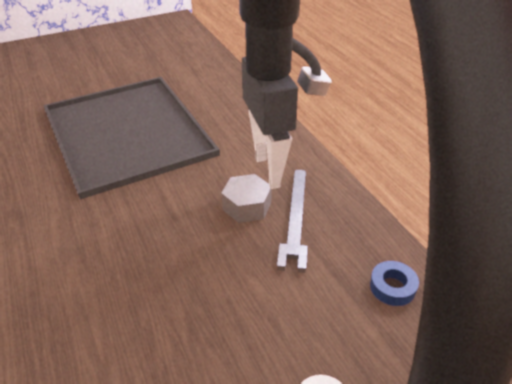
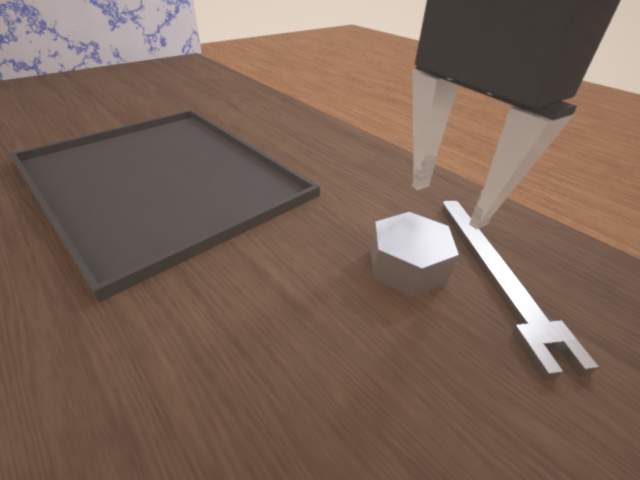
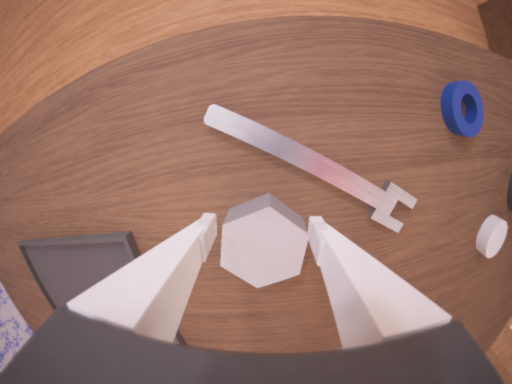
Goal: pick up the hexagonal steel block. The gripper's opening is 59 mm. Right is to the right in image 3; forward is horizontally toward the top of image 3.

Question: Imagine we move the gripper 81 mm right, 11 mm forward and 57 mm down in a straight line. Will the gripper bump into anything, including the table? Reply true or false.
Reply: true
